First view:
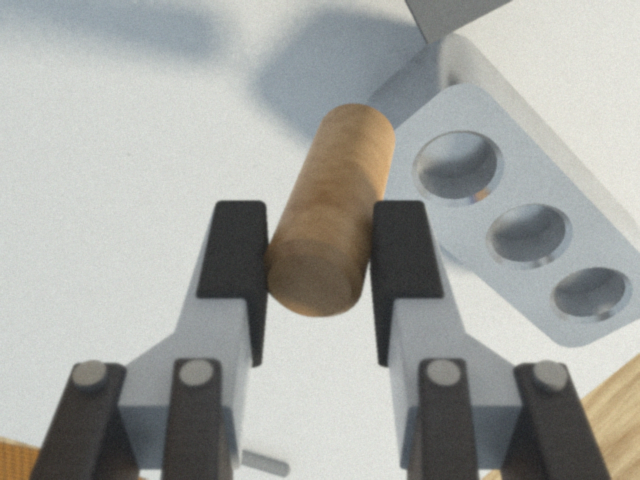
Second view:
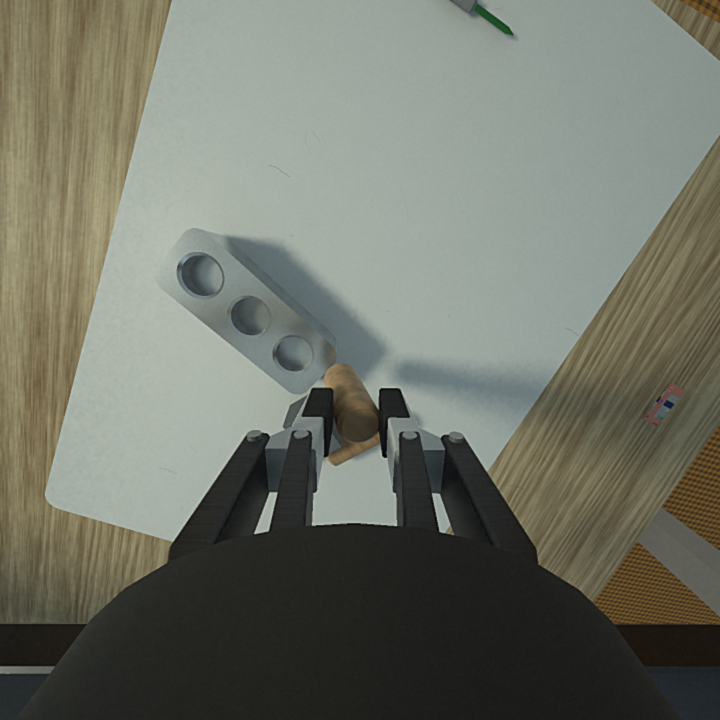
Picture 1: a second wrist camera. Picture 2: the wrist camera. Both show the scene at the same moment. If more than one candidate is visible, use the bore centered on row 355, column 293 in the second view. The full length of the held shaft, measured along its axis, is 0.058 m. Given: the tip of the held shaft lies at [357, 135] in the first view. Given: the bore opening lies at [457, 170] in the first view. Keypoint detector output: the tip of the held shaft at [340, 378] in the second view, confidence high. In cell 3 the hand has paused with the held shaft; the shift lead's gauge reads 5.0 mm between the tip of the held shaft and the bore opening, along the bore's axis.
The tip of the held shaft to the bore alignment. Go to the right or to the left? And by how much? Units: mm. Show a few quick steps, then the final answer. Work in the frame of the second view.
Tip at [340, 378], bore at [293, 355]
Gap along the axis ≈ 5.0 mm
Pushed straight in, it lands at [340, 375]
Its miss has a component of 49.7 px to the right
Scale that way ≈ 1.67 px/mm
Offset = 49.7 / 1.67 = 29.8 mm
So: 29.8 mm left

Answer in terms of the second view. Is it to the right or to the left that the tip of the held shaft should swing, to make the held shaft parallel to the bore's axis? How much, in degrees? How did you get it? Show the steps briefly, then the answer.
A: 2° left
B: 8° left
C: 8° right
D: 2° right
Tip at [340, 378]
50 mm back along its center line: [356, 417]
If it were straight, that would be at [341, 417]
The difference has a component of 15.4 px to the right
At about 2.23 px/mm, that's 15.4 / 2.23 = 6.9 mm
Its rear end leans asin(6.9 / 50) = 8° that way, so its tip points to the left
So: C

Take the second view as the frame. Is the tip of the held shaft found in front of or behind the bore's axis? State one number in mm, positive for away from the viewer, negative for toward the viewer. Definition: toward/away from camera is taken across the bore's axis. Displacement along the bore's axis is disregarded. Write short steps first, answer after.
The second view: tip at [340, 378], bore at [293, 355]
The first view: tip at [357, 135], bore at [457, 170]
Let g be the gap along the axis, d the offset away from the second view's camera, and s the offset to the right in the second view
s ≈ 29.8 mm
In the second view it looks 0.3 mm out along the axis: 0.31 g + 0.92 d - 0.24 s = 0.3
In the first view it looks -14.1 mm out along the axis: 0.55 g - 0.73 d - 0.41 s = -14.1
Solving: g = 5.1 mm, d = 6.4 mm
So: 6.4
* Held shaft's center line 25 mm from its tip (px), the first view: [340, 189]
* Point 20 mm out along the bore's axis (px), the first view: [466, 214]
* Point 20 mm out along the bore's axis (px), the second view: [288, 365]
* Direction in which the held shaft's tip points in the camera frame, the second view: [-0.21, -0.29, 0.93]
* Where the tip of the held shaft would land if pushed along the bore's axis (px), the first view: [357, 125]

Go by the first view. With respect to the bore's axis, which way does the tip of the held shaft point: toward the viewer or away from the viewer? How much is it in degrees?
2° away

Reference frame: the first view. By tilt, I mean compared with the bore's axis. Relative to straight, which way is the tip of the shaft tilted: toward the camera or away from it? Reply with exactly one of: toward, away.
away

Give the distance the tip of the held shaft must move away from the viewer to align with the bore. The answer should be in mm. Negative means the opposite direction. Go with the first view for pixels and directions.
17.2
